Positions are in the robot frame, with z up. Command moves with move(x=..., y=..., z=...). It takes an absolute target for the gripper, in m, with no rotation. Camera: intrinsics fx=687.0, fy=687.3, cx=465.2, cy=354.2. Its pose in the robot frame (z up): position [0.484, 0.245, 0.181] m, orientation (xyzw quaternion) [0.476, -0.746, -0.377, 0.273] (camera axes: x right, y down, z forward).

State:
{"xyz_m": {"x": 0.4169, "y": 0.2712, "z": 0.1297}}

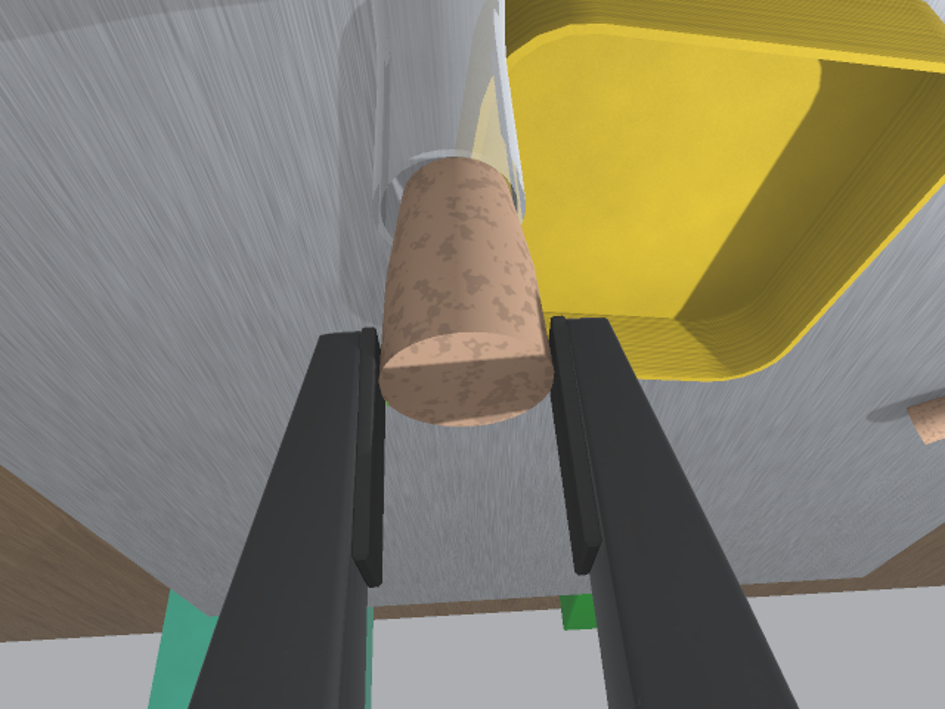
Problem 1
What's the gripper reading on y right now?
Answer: 0.2712 m
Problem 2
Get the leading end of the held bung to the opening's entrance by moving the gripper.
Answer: move(x=0.4150, y=0.2732, z=0.1295)
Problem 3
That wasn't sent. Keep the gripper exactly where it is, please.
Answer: move(x=0.4169, y=0.2712, z=0.1297)
